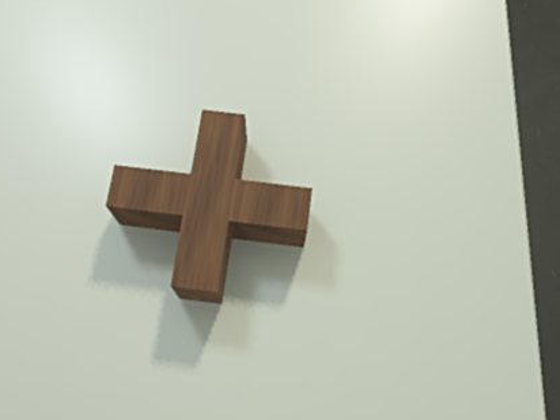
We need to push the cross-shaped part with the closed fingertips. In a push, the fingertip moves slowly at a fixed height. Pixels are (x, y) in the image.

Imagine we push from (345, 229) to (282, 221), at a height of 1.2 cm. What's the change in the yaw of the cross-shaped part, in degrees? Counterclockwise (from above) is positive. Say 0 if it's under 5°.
0
